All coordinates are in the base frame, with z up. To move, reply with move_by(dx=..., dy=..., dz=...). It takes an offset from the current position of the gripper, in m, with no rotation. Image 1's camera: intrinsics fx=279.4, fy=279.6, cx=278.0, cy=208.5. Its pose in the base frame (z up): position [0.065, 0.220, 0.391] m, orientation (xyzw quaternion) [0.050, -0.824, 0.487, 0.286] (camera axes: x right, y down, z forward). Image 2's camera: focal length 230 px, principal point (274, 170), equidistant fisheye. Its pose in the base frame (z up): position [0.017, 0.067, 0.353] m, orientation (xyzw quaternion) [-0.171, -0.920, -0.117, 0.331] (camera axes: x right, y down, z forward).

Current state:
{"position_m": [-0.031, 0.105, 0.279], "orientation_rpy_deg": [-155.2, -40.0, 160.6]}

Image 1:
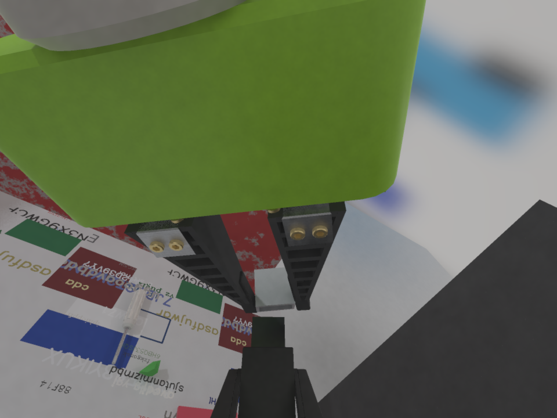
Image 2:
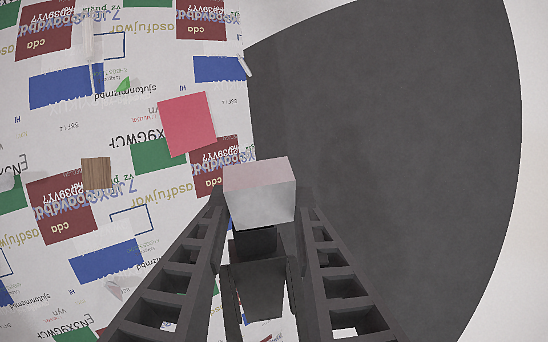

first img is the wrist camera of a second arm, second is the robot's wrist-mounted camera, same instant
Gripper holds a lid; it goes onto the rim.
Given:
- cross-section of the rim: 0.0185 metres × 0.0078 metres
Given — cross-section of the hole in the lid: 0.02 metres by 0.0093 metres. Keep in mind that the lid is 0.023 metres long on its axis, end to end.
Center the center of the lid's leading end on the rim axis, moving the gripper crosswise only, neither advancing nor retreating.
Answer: move_by(dx=0.003, dy=-0.001, dz=-0.003)
